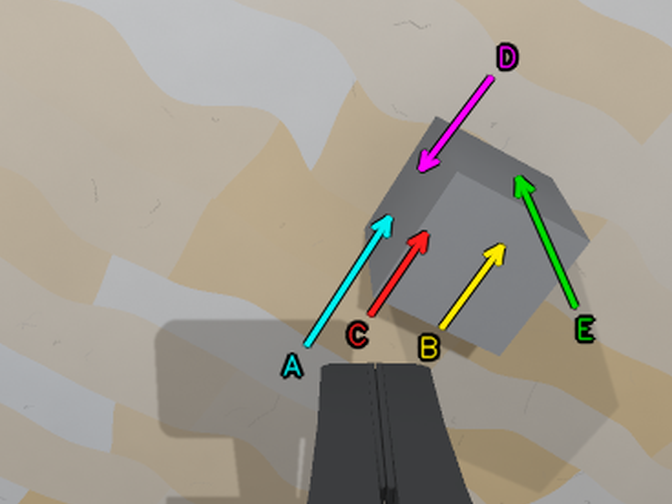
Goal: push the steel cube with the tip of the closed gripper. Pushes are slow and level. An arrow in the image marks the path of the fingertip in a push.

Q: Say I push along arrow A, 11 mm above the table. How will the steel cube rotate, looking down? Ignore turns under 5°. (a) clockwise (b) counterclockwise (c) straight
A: a

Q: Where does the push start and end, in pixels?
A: From (307, 344) to (388, 218)
